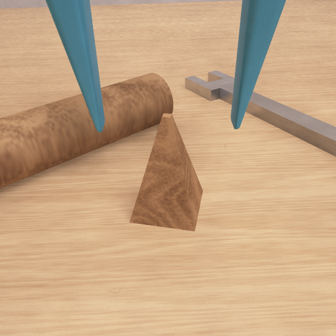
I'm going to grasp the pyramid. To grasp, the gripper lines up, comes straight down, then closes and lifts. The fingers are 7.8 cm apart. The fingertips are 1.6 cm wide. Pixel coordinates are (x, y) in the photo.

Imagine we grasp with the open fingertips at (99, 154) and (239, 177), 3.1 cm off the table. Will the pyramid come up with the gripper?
Yes
